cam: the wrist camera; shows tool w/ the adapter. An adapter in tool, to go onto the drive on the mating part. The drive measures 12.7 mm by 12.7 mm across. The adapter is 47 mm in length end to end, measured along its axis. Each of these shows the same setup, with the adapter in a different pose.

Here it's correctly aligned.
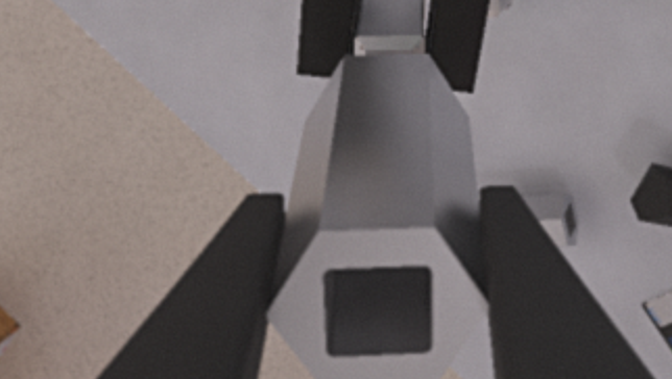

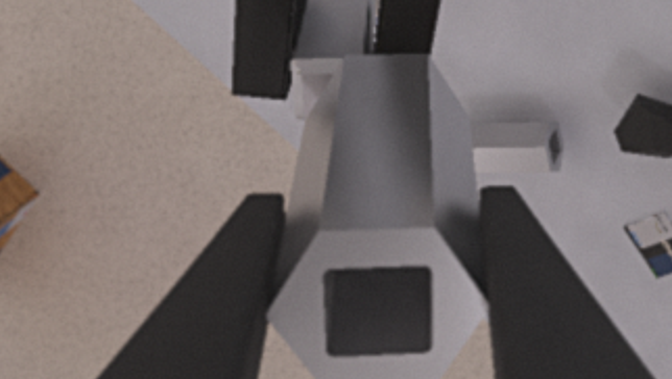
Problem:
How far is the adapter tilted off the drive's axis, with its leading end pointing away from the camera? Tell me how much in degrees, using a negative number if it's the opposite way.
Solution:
+7
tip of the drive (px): [329, 95]

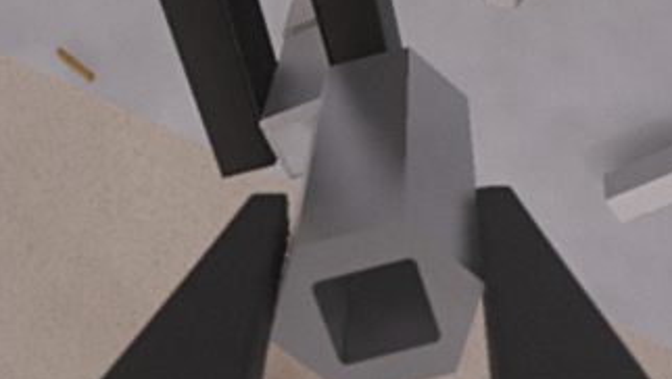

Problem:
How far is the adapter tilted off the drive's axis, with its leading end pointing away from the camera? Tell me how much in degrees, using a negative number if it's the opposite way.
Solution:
0

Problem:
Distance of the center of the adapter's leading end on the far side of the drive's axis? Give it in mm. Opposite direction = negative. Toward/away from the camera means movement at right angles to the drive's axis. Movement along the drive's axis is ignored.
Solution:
-7.8
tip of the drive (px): [307, 144]

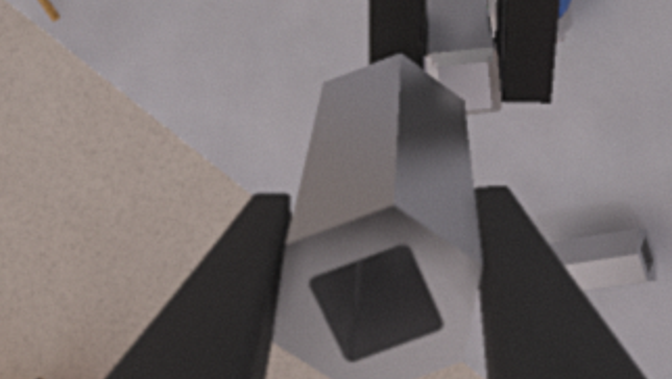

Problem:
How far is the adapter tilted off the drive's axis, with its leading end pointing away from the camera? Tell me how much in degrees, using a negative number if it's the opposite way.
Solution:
0

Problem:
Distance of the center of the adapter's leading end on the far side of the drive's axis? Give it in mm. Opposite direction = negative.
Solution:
+2.0
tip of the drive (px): [464, 87]

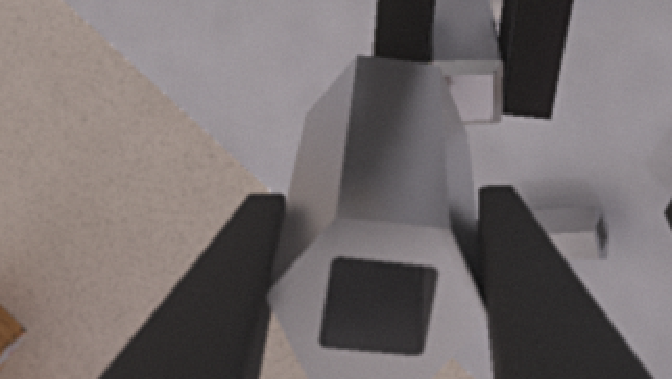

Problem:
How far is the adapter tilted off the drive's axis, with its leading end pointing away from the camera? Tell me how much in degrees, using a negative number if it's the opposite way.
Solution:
+2

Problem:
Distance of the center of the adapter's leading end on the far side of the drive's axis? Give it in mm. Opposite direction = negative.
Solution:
-0.3
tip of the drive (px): [467, 98]
